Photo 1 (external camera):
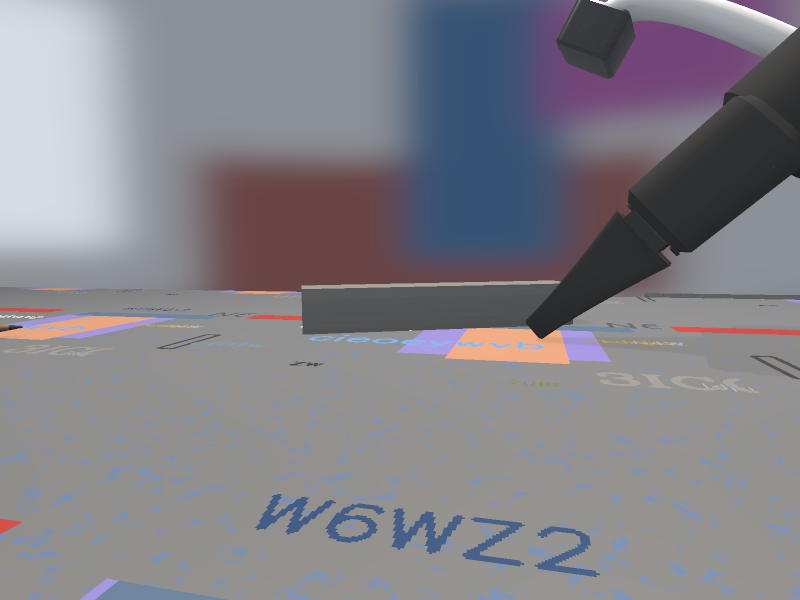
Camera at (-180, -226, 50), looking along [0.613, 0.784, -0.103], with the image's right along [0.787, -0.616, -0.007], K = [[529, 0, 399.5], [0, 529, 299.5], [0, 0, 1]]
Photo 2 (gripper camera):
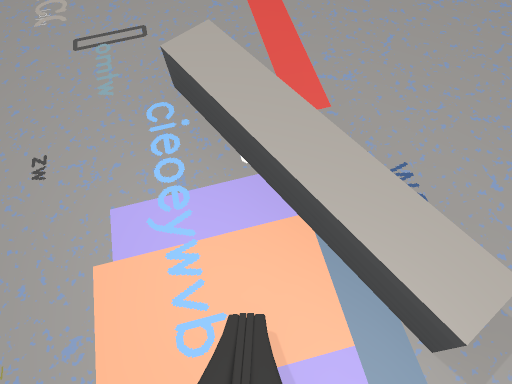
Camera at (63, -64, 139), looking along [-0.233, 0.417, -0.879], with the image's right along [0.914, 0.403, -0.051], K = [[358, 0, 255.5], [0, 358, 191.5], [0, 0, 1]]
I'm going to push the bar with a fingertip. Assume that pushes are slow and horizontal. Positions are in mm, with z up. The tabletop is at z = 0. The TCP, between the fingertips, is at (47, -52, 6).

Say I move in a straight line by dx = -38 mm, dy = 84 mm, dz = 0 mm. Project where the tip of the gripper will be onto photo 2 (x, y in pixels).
(246, 121)

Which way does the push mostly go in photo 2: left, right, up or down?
up

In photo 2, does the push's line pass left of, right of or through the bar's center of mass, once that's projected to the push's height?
Left of it

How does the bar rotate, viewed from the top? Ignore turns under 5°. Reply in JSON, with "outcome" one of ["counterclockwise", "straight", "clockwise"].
{"outcome": "clockwise"}
